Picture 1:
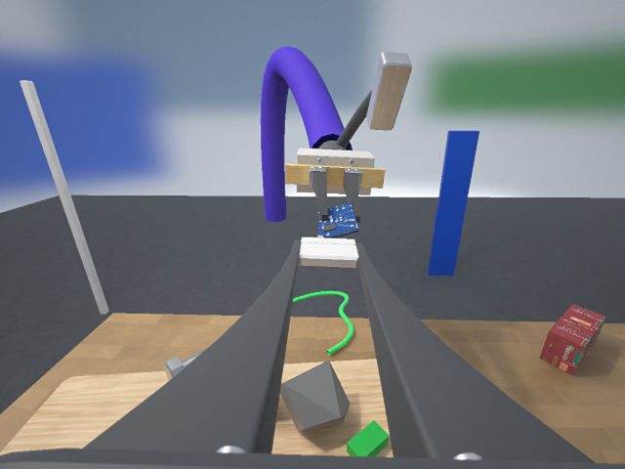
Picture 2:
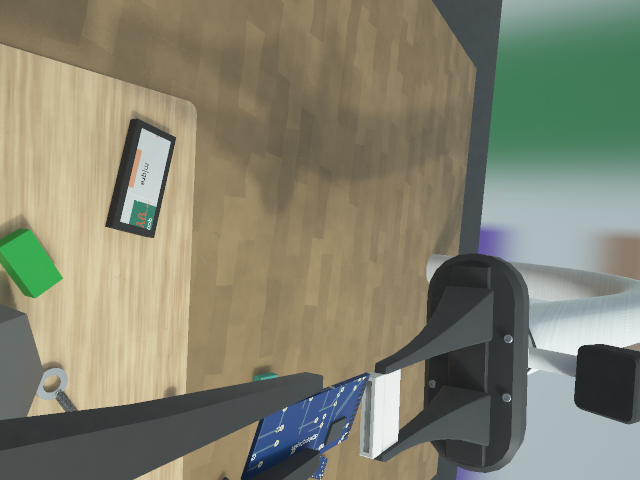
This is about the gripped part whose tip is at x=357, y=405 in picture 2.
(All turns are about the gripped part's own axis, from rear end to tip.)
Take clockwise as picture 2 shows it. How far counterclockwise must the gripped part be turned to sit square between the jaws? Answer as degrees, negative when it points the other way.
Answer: 18
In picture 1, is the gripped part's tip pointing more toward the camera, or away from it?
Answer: toward
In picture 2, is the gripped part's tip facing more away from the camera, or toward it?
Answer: away
